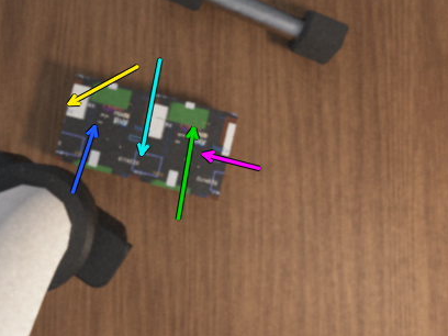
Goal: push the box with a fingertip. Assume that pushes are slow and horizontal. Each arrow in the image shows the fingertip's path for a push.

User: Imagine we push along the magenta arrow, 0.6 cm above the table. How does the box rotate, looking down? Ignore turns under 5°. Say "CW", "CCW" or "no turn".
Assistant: no turn
